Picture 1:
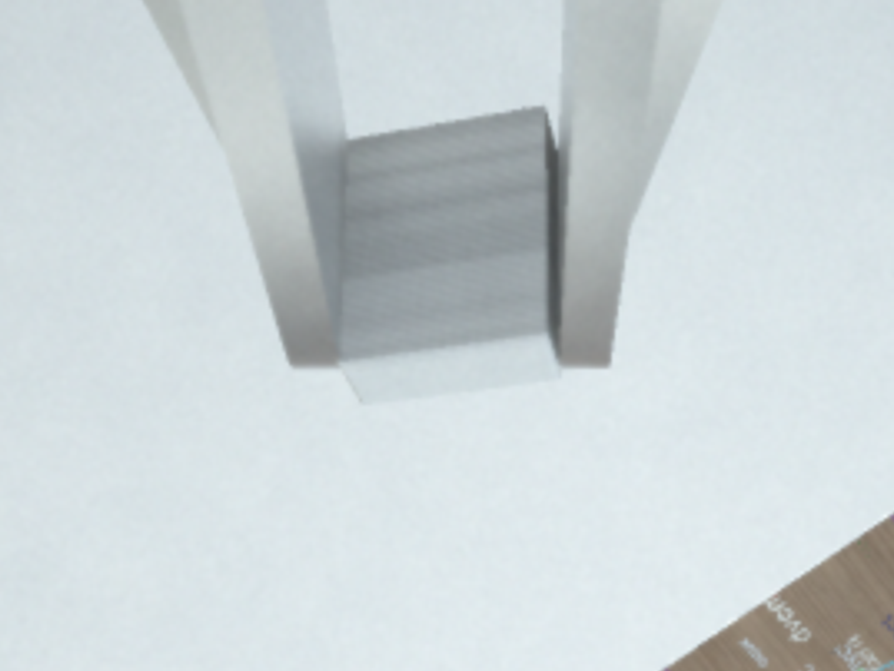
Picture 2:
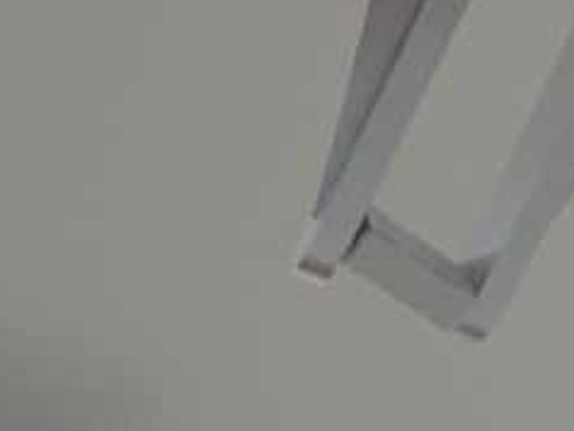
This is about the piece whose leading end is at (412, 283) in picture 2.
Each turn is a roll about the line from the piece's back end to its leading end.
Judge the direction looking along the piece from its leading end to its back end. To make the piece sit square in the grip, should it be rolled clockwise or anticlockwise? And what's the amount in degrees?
anticlockwise, 12°
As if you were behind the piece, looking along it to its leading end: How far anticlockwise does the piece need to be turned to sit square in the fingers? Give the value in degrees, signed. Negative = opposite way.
-12
